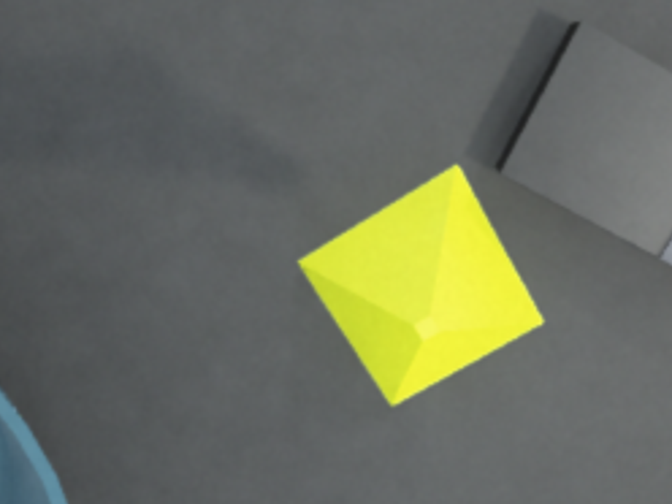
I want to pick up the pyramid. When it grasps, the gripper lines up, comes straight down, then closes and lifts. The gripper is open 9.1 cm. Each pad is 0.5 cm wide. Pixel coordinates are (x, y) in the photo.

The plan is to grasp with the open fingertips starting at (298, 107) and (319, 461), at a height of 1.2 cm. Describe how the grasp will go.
The fingers miss it, and close on air.
